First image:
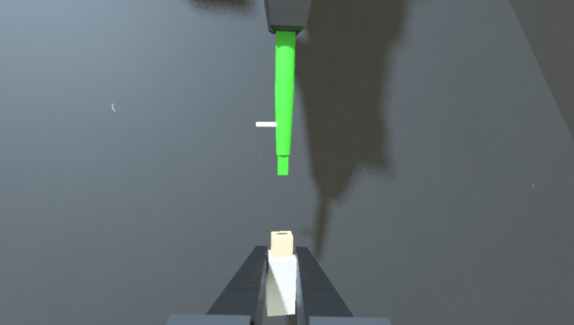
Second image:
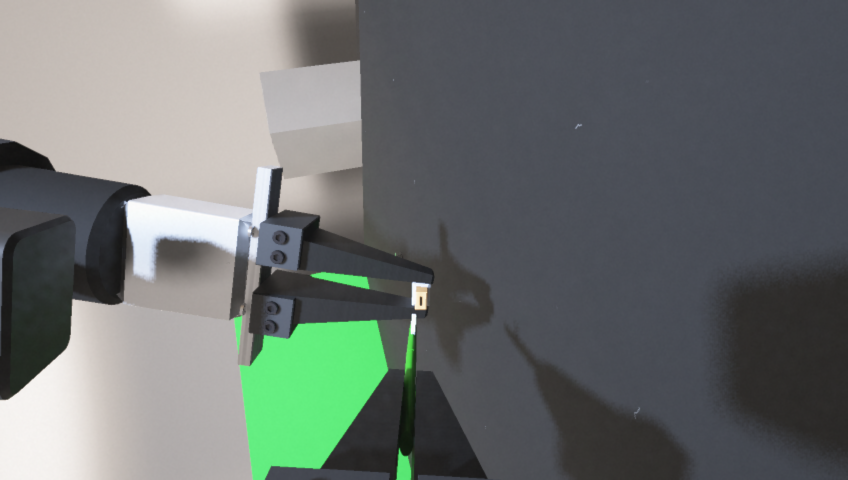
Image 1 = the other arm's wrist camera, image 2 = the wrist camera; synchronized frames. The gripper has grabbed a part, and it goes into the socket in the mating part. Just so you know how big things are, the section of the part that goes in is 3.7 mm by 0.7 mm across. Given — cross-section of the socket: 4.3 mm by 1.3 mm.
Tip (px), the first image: (282, 174)
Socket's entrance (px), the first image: (282, 233)
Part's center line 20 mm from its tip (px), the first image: (284, 117)
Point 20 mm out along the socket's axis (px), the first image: (283, 183)
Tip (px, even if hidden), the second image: (413, 321)
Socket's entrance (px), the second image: (420, 301)
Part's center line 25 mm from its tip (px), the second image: (411, 350)
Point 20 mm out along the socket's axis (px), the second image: (420, 318)
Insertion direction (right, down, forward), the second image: [0.00, -0.21, 0.98]
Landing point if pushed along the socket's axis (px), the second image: (414, 299)
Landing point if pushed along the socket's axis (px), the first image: (281, 237)
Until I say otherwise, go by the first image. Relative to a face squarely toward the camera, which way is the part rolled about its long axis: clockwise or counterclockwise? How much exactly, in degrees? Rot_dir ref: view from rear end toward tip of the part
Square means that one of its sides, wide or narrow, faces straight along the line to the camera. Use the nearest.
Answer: Unclear from this view: somewhere between 14.0 deg clockwise and 30.0 deg counterclockwise. I'd look again from closer, or from another side.
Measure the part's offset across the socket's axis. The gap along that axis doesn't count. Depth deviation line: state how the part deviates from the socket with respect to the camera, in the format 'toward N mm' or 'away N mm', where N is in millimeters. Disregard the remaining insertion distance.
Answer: toward 3 mm
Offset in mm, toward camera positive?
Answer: 3 mm
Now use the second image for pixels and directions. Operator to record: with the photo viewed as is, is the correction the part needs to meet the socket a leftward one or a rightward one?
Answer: Rightward
